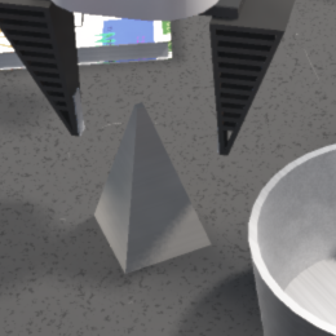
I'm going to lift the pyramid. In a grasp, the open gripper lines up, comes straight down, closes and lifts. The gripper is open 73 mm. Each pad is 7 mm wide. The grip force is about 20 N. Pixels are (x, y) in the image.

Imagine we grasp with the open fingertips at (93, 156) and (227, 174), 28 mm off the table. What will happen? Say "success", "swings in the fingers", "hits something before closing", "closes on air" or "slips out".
slips out
